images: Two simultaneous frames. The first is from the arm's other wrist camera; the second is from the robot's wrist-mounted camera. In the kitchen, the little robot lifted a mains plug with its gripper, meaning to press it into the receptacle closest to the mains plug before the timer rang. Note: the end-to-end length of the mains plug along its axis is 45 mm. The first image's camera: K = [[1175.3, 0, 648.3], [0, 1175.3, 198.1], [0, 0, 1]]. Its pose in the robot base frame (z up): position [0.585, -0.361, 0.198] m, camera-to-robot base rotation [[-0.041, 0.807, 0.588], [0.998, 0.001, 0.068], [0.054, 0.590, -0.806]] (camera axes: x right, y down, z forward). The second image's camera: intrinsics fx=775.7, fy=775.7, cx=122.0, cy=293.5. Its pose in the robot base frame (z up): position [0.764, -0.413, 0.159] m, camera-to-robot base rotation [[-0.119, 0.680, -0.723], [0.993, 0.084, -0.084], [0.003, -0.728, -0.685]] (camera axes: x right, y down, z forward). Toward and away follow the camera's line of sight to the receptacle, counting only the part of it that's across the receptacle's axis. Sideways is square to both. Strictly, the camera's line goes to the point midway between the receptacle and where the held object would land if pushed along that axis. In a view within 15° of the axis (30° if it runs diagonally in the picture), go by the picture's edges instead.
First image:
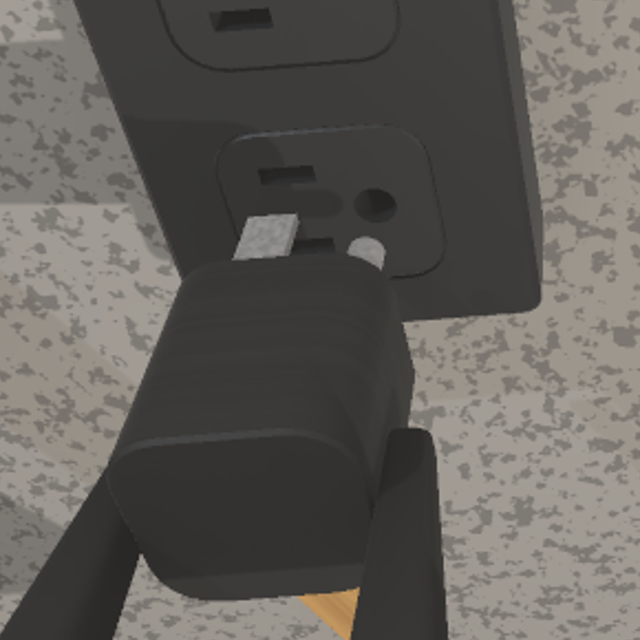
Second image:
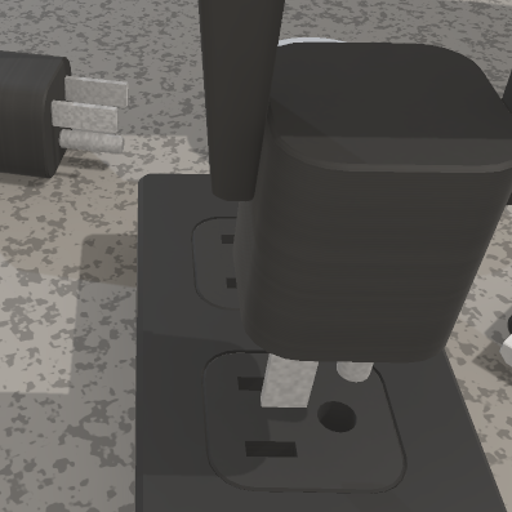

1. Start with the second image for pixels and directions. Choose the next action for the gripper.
It's lined up and straight, so guide it straight in.
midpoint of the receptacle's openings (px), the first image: (334, 209)
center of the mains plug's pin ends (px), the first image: (323, 252)
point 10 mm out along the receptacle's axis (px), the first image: (322, 253)
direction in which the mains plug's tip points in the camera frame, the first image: [-0.05, -0.59, 0.80]
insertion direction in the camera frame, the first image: [-0.05, -0.59, 0.81]
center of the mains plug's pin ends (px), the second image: (312, 371)
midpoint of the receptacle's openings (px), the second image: (299, 415)
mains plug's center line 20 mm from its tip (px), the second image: (338, 269)
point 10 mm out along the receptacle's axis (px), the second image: (309, 373)
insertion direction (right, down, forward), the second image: [0.00, 0.73, 0.69]
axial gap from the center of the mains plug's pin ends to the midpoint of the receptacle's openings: 10.2 mm
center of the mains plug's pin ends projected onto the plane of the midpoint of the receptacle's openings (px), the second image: (301, 414)
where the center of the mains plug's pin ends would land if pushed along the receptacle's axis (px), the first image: (336, 207)
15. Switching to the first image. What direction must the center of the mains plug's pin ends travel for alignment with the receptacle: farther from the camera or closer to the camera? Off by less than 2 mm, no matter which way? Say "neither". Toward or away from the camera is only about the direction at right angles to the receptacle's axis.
neither
